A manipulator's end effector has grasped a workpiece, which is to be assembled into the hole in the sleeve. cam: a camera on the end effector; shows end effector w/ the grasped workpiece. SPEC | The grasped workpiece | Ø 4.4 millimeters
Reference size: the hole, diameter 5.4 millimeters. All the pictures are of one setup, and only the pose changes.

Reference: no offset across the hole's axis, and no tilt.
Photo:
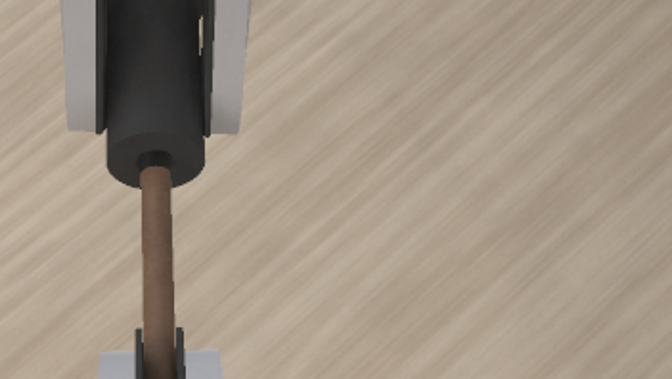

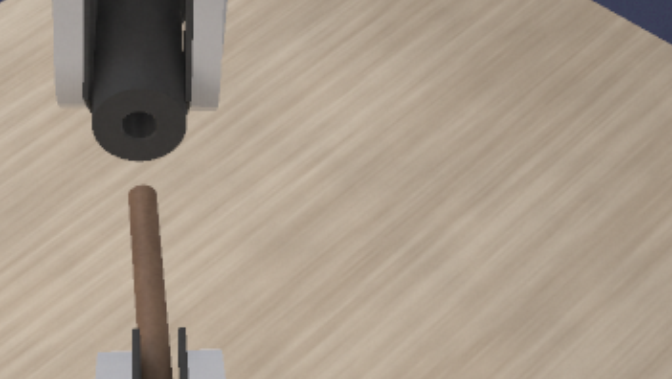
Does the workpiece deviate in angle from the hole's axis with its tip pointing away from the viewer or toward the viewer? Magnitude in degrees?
1.3° toward

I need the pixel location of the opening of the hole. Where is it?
(139, 126)

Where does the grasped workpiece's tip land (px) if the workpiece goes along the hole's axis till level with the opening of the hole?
(141, 144)

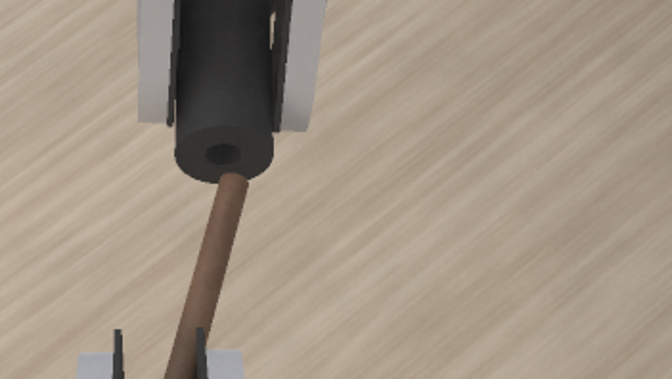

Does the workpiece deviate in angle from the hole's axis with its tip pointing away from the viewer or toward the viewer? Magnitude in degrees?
1.9° away

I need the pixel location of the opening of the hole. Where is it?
(223, 156)

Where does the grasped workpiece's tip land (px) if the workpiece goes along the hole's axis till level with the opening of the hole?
(234, 156)

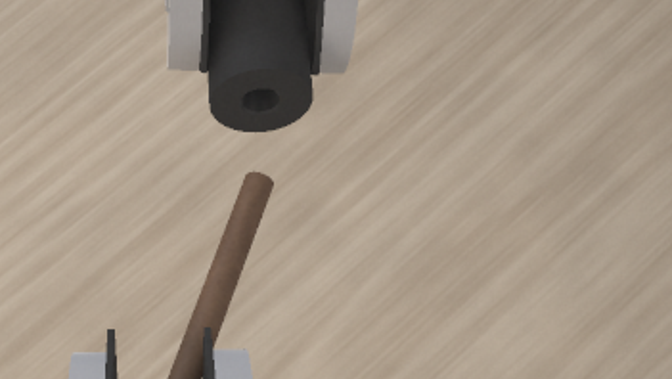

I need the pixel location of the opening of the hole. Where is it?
(260, 102)

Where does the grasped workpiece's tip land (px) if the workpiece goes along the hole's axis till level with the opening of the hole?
(255, 129)

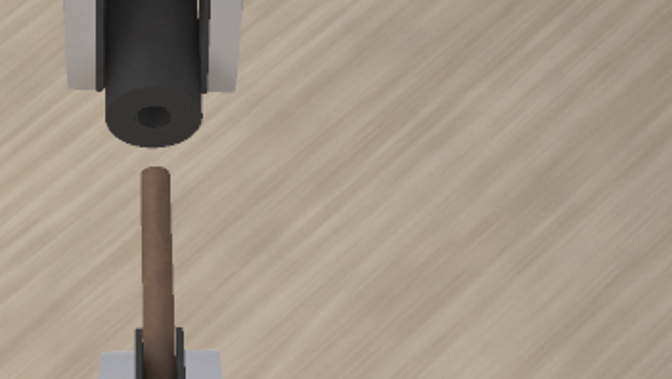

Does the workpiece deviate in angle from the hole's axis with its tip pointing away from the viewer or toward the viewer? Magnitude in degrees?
0.0°

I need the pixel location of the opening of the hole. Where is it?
(153, 118)

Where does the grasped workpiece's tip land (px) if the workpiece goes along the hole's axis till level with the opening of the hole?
(153, 119)

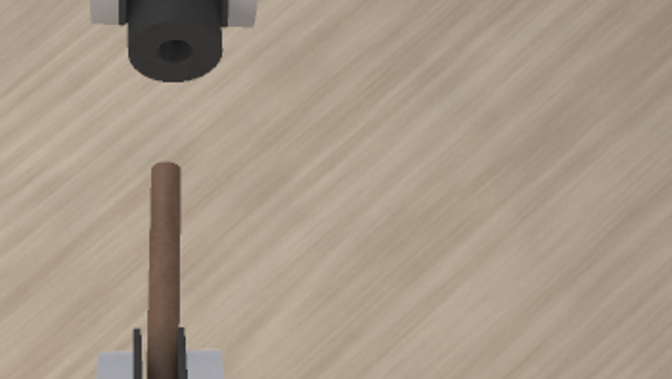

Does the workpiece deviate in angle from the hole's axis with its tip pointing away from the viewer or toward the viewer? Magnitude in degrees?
0.0°

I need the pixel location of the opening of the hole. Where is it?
(175, 52)

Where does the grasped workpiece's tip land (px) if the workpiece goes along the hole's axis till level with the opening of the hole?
(162, 46)

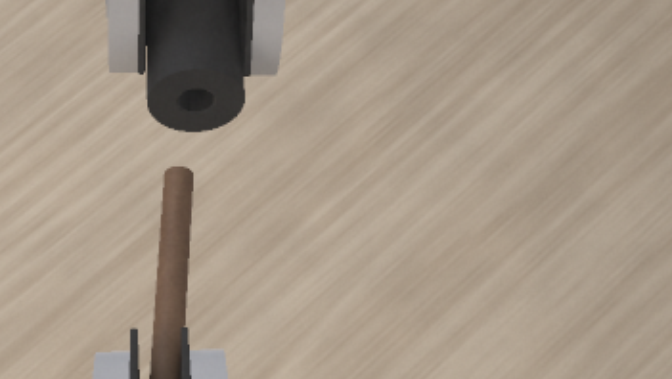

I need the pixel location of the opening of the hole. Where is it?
(196, 101)

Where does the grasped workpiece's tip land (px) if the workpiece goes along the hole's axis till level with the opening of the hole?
(176, 109)

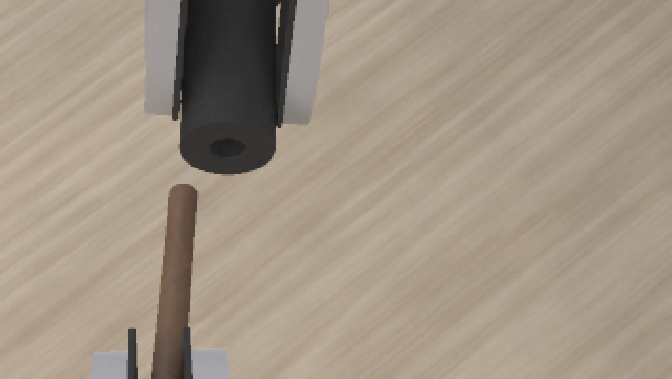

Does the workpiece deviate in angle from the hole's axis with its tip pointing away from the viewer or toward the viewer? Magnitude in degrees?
12.0° away

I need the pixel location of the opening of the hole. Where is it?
(227, 149)

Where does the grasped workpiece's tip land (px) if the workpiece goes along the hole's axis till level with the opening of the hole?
(185, 150)
